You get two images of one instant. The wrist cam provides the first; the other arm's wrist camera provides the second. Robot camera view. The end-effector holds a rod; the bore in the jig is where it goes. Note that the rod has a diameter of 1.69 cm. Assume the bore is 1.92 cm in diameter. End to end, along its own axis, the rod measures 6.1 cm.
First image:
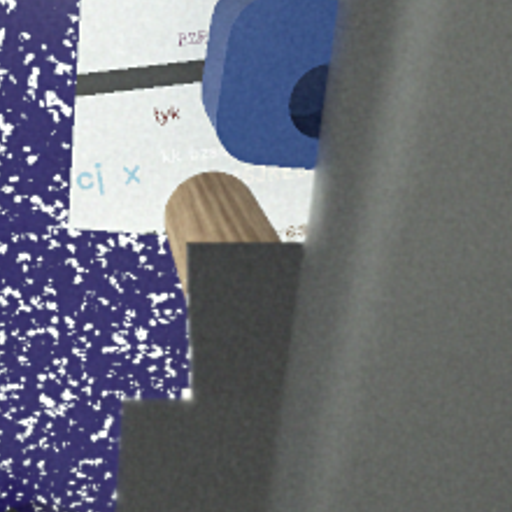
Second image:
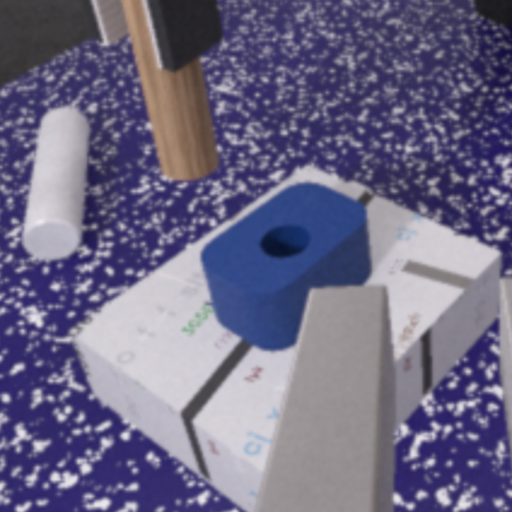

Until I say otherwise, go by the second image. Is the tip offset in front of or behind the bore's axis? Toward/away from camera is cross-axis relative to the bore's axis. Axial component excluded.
in front
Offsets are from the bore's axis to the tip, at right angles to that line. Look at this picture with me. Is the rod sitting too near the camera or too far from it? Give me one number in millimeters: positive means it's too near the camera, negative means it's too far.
+28 mm
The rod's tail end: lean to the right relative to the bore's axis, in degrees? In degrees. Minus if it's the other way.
2
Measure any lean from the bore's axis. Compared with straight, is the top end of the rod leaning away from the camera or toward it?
Away
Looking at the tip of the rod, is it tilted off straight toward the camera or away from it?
Toward
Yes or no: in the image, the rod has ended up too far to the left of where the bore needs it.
Yes
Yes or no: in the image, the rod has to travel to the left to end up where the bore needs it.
No
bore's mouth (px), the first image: x=326, y=102
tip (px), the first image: x=210, y=216
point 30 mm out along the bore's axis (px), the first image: x=363, y=138
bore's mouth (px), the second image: x=285, y=241
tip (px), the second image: x=190, y=164
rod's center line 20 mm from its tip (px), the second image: x=178, y=107
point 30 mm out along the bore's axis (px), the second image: x=274, y=178
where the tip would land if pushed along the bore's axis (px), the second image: x=225, y=307
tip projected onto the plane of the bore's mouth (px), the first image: x=177, y=119
